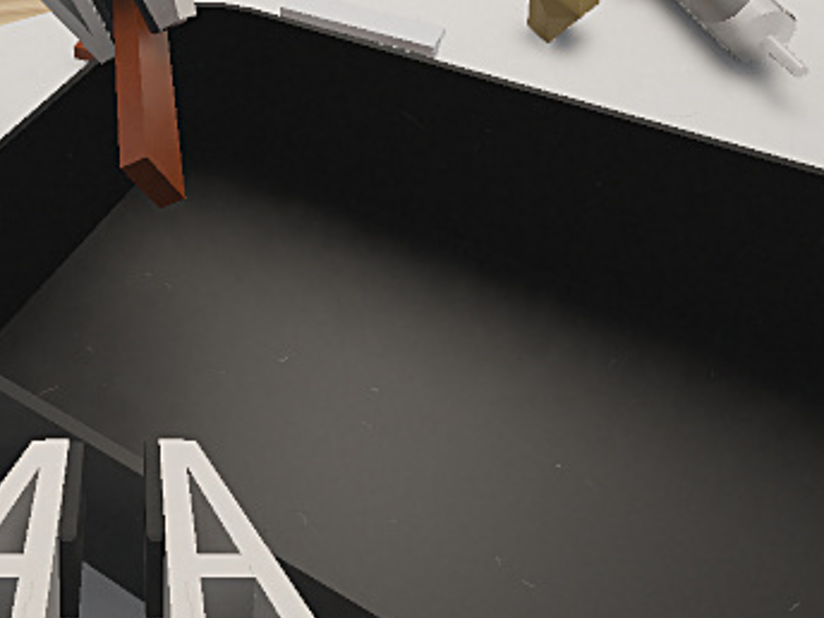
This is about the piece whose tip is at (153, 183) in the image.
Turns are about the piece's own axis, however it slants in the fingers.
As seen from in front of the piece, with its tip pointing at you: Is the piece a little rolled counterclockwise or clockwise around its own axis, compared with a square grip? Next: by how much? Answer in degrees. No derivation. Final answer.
Clockwise, 5°
